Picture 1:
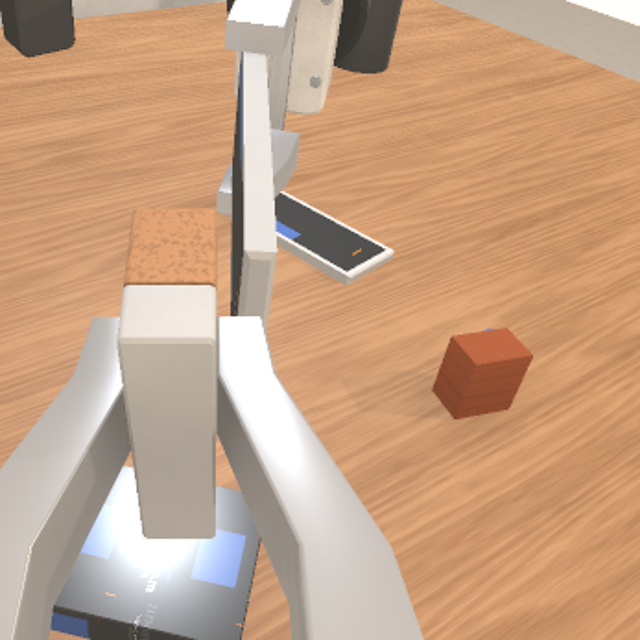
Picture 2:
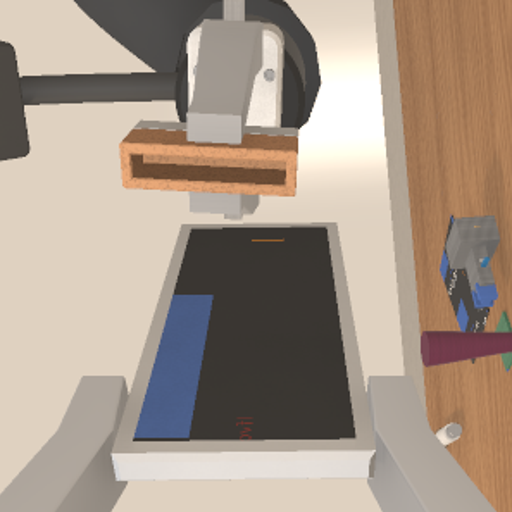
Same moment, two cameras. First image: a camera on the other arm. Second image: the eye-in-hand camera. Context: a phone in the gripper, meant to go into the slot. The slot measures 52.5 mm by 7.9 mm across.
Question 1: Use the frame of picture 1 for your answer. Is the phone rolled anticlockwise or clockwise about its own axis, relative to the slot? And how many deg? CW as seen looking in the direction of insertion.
anticlockwise, 3°

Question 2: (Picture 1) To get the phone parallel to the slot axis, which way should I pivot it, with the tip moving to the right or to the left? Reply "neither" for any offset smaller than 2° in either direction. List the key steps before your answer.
Tip at (250, 340)
50 mm back along its center line: (249, 219)
If it were straight, that would be at (245, 215)
The difference has a component of 3.8 px to the right
At about 3.51 px/mm, that's 3.8 / 3.51 = 1.1 mm
Its tail end leans asin(1.1 / 50) = 1° that way, so its tip points to the left
So: neither

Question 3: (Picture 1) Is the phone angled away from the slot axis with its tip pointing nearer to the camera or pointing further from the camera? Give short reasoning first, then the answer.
Tip at (250, 340)
50 mm back along its center line: (249, 219)
If it were straight, that would be at (245, 215)
The difference has a component of 4.7 px further from the camera
At about 2.85 px/mm, that's 4.7 / 2.85 = 1.6 mm
Its tail end leans asin(1.6 / 50) = 2° that way, so its tip points nearer to the camera
So: nearer

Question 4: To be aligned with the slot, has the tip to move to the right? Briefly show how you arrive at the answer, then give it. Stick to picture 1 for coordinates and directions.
Tip at (250, 340), slot at (179, 323)
Gap along the axis ≈ 13.0 mm
Pushed straight in, it lands at (252, 381)
Its miss has a component of 72.6 px to the right
Scale that way ≈ 4.56 px/mm
Offset = 72.6 / 4.56 = 15.9 mm
So: no

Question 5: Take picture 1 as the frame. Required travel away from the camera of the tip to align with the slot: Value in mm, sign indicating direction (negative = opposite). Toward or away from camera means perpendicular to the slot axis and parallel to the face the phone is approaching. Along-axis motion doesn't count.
-18.5
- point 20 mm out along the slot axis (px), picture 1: (182, 262)
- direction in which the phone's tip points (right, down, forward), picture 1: [-0.02, 0.70, -0.71]
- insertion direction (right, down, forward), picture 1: [0.00, 0.73, -0.69]
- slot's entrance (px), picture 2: (208, 170)
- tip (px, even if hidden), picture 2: (259, 232)
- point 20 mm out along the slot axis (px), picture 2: (201, 188)
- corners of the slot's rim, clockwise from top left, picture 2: (130, 154), (286, 162), (285, 186), (132, 178)
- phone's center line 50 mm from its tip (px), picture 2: (255, 299)
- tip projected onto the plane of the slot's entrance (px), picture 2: (261, 219)

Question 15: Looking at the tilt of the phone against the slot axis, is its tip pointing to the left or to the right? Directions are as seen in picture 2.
left

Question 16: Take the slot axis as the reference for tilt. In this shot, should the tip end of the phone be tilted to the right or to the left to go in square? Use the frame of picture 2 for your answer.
It should be tilted to the right.
